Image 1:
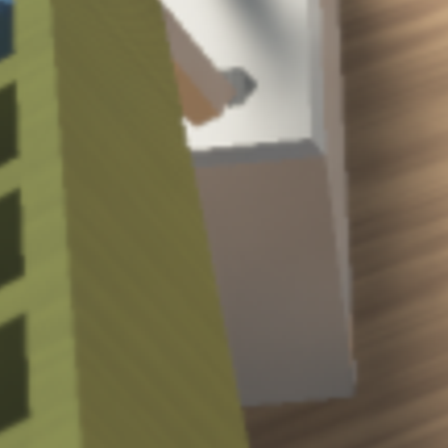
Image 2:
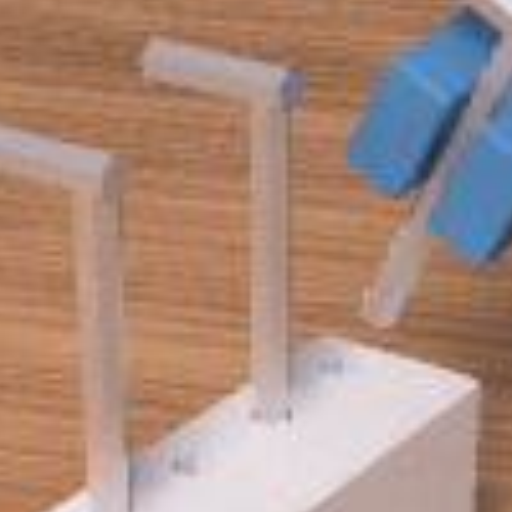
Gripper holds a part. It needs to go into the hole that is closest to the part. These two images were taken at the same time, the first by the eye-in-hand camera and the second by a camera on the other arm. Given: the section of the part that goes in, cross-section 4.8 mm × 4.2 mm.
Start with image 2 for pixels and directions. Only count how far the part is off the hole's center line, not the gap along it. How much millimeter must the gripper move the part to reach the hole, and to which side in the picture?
3.8 mm to the left
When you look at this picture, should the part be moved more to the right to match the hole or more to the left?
left
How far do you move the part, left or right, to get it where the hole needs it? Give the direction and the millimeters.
3.8 mm left
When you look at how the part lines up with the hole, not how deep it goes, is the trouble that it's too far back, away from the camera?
Yes
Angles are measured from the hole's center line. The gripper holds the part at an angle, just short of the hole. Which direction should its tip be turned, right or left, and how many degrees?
Right, 20 degrees
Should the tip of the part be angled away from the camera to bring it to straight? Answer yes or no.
no
